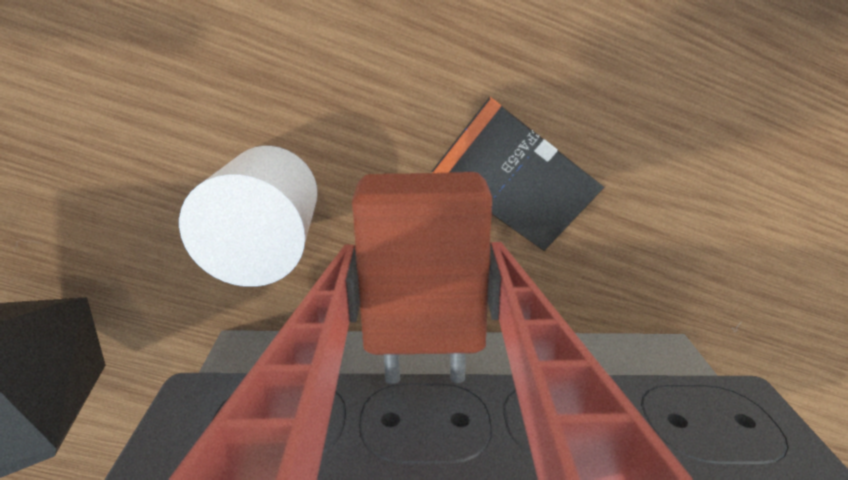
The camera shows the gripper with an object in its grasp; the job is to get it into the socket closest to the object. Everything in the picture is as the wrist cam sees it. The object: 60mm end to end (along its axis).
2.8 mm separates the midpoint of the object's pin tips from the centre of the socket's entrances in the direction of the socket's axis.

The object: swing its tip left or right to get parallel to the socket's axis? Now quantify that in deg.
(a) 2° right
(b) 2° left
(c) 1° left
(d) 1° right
b
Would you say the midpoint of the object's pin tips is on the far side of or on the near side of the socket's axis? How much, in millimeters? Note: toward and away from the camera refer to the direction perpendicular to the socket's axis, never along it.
far side, 13 mm
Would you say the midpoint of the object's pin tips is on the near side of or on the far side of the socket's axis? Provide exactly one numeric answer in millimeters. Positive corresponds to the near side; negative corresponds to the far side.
-13
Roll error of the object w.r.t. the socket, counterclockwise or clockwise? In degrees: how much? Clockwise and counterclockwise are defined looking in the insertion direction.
clockwise, 1°
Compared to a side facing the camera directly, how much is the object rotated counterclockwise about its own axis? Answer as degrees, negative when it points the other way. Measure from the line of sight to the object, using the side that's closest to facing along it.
0
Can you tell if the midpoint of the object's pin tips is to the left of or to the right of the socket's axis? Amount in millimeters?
0 mm
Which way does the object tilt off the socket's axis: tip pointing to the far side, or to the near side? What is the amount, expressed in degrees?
near side, 1°
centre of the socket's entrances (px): [425, 419]
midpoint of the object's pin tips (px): [425, 379]
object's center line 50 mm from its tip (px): [422, 222]
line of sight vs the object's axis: 50°
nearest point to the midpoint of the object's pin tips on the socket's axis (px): [425, 412]
